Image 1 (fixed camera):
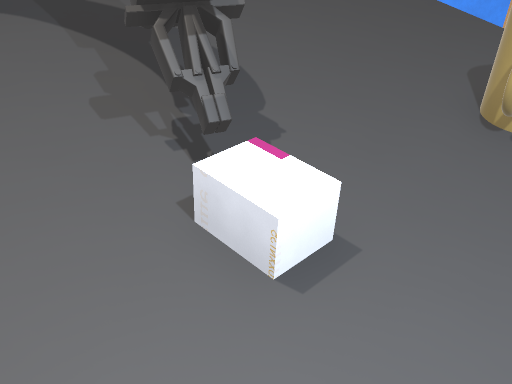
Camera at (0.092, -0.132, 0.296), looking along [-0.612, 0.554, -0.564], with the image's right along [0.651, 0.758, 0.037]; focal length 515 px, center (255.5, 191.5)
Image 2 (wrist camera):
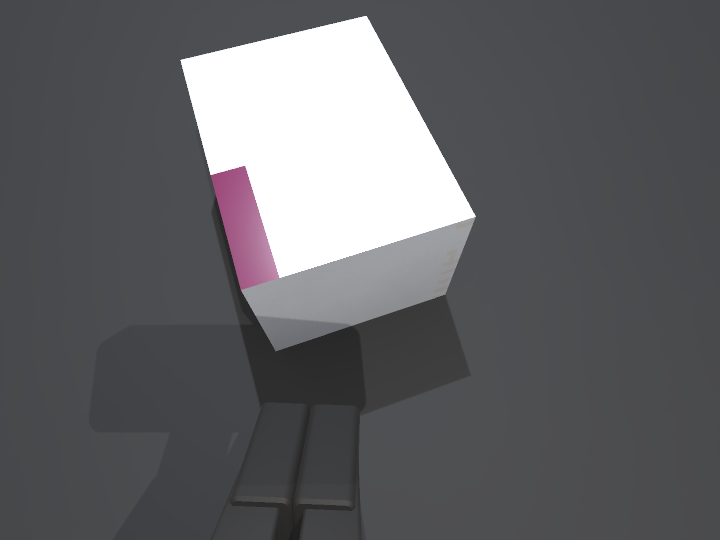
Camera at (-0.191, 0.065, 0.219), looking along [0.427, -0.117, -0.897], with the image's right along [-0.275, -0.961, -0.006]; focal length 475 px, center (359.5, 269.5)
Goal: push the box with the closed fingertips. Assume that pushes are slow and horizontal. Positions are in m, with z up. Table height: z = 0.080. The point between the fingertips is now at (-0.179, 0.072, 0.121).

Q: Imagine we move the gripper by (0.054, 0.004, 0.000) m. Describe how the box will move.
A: It slides, and turns clockwise by about 20° (seen from above).

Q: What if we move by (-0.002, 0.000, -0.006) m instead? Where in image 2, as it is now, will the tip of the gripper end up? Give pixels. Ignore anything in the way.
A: (316, 459)

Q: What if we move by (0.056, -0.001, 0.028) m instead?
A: (234, 132)

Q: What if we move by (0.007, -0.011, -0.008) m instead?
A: (357, 404)

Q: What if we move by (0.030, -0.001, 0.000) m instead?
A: (286, 308)

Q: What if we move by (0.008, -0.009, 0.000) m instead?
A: (345, 395)
